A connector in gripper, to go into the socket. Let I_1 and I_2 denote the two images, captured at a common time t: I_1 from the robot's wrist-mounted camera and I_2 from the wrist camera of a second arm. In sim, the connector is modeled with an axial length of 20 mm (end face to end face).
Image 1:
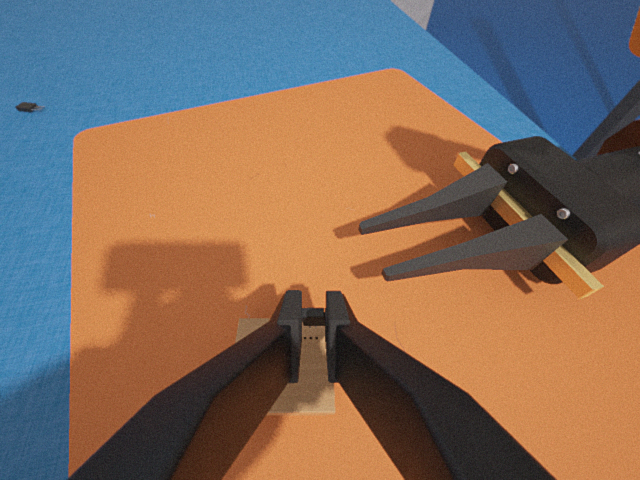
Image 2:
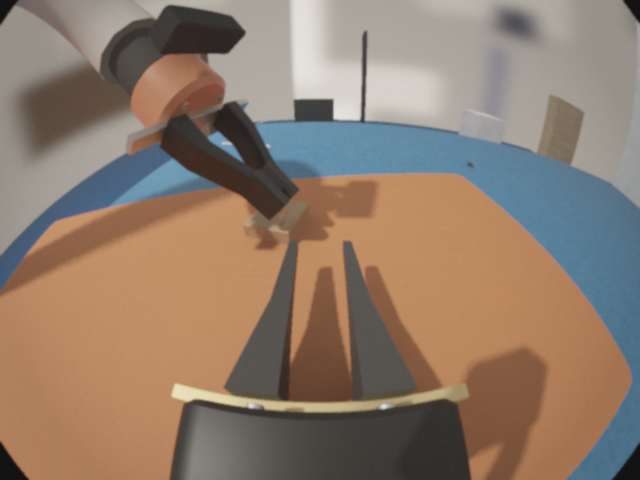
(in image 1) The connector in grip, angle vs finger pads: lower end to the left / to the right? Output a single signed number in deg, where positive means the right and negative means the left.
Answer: 4

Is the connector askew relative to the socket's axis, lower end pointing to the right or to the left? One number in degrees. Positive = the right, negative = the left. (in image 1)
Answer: 5

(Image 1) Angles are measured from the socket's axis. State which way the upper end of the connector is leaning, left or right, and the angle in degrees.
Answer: Left, 5 degrees

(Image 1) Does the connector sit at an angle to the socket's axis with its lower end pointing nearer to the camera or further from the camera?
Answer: further

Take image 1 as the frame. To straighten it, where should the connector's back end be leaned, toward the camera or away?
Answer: It should be leaned away from the camera.

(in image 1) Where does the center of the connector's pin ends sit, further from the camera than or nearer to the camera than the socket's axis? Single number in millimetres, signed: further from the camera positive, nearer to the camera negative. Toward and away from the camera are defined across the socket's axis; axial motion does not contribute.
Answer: 3

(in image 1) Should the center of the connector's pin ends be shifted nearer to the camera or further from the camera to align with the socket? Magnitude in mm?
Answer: nearer, 3 mm
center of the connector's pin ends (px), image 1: (315, 326)
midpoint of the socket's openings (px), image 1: (310, 338)
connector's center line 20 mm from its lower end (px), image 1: (312, 312)
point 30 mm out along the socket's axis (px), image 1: (311, 311)
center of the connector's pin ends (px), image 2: (283, 216)
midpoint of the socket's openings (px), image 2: (282, 222)
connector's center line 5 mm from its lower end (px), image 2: (282, 210)
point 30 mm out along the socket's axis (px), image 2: (277, 184)
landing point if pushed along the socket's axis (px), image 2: (284, 225)
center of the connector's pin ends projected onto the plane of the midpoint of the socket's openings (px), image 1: (315, 332)

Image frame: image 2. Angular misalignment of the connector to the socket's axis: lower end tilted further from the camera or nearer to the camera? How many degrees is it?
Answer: nearer, 6°

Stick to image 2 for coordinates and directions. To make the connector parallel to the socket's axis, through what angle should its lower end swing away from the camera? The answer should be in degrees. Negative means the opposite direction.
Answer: 6
